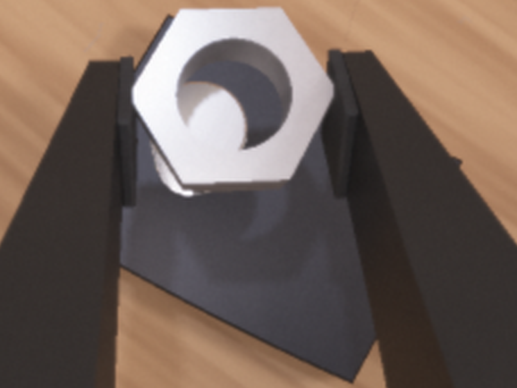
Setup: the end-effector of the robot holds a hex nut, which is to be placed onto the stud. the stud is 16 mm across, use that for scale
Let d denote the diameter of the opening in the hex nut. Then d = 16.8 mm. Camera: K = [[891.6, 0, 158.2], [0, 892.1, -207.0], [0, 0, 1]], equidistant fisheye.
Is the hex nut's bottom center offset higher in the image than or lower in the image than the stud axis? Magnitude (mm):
Higher, 2.1 mm

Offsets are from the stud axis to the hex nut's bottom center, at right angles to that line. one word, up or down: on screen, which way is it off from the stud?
up

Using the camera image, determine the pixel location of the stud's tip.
x=198, y=127

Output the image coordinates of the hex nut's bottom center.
x=228, y=111

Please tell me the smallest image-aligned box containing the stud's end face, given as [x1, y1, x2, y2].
[153, 83, 244, 171]

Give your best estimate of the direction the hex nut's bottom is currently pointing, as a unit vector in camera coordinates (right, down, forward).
[0.02, 0.52, 0.85]

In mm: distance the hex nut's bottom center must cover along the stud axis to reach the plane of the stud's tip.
Unclear when looking along the axis: about 0 to 10 mm. A look from the side would help.

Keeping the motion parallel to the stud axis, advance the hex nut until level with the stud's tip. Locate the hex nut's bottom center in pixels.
x=228, y=113
